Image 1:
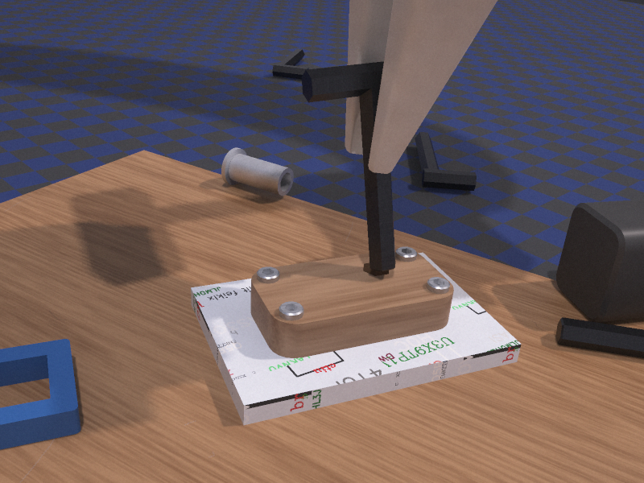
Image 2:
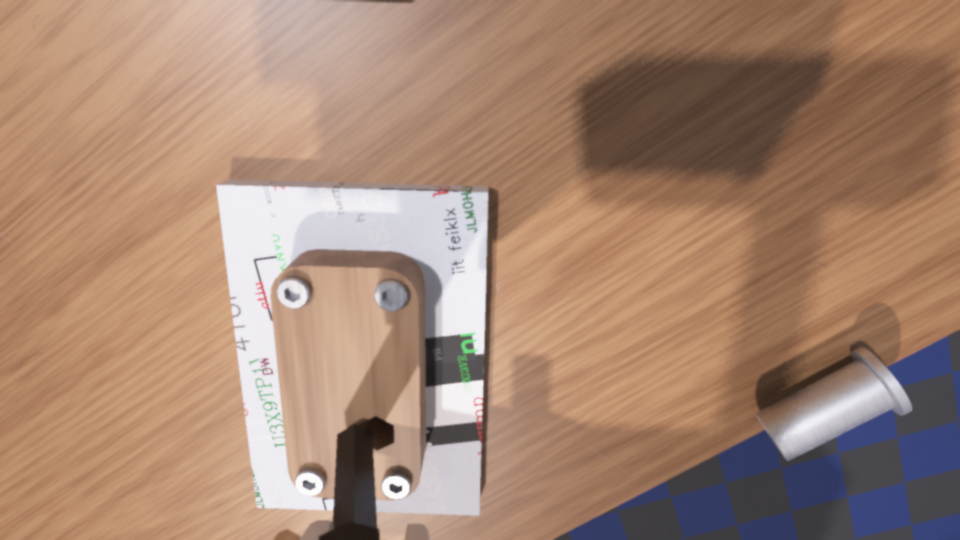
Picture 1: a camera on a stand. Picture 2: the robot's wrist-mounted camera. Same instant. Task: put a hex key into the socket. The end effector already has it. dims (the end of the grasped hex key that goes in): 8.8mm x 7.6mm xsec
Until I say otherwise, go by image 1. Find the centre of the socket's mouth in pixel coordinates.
x=376, y=268
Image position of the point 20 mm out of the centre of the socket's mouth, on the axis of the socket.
x=382, y=211
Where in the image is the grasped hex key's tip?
x=382, y=267
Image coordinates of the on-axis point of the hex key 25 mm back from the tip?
x=378, y=188
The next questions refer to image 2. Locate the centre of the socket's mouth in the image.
x=376, y=433
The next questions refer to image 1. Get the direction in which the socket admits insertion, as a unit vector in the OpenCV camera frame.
[-0.06, 0.88, 0.47]
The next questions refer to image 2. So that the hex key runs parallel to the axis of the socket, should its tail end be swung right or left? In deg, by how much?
11° left
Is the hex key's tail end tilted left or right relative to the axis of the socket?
right
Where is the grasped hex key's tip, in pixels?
x=355, y=440
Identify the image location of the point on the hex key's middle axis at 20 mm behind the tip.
x=355, y=496
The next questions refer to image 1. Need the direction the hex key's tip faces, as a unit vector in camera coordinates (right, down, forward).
[0.08, 0.95, 0.30]
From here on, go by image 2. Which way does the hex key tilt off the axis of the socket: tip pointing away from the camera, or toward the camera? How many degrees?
8° away
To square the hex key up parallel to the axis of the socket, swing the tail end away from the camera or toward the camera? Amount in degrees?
8° away
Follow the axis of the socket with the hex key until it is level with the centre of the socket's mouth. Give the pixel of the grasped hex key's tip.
x=358, y=432
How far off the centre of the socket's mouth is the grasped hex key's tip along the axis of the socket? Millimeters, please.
2.9 mm
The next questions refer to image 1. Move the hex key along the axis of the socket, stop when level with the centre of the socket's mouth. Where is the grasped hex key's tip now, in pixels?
x=381, y=275
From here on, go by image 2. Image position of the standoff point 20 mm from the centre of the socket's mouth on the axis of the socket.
x=357, y=493
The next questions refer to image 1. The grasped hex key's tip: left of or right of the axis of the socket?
right
